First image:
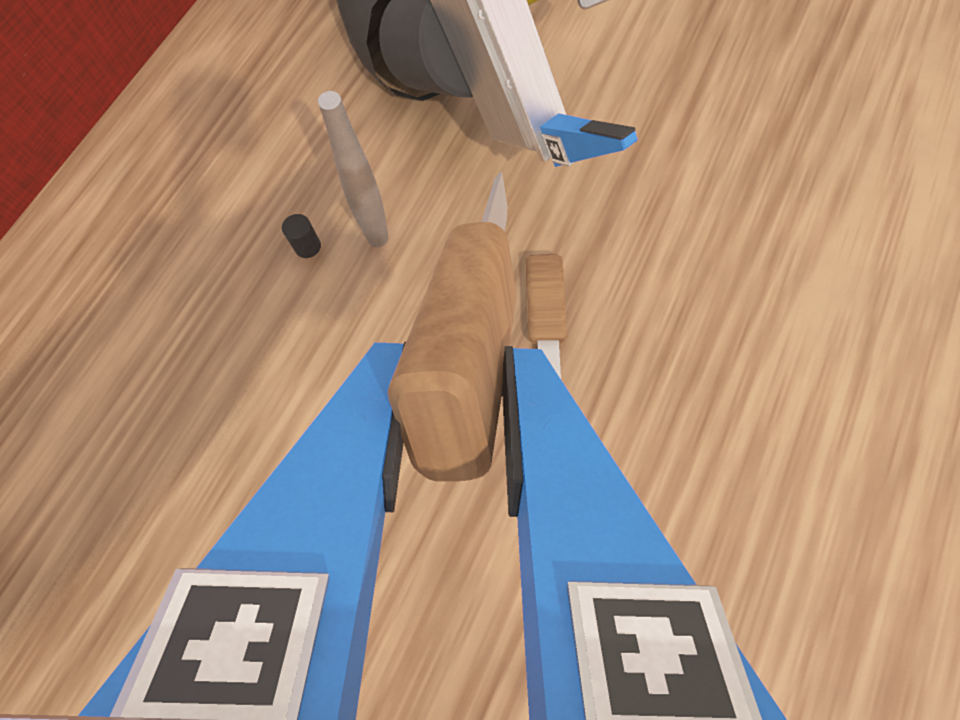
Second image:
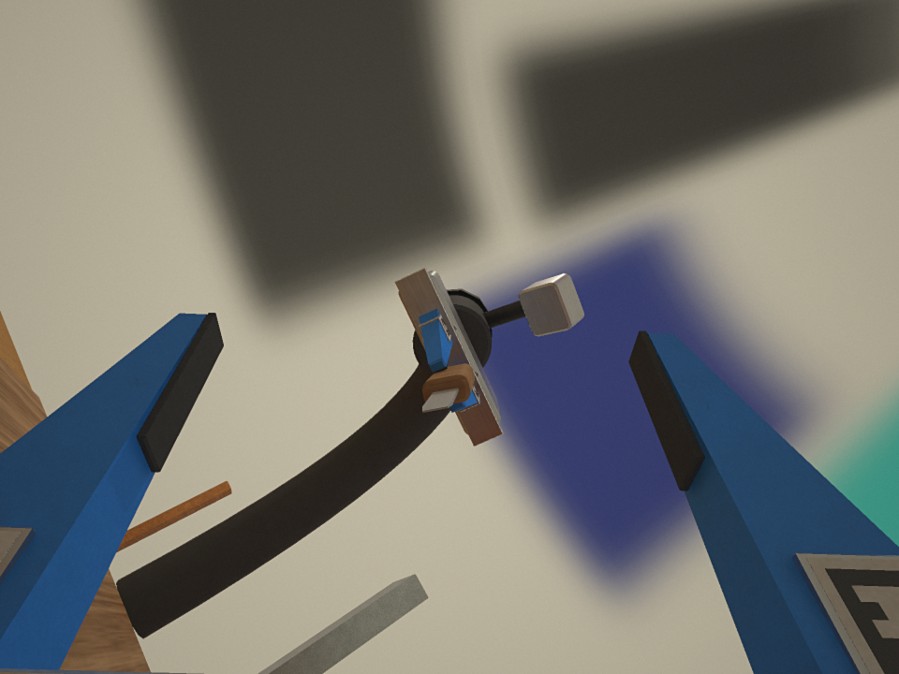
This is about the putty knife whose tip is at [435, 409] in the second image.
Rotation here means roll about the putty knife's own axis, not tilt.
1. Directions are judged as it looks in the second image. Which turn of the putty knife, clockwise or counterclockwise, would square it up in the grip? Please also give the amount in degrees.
13 degrees counterclockwise
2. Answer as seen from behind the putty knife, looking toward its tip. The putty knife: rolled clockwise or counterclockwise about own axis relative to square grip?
Counterclockwise
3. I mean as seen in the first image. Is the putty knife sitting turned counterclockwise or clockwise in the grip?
Counterclockwise
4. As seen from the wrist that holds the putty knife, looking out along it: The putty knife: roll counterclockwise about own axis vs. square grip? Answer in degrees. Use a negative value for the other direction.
13
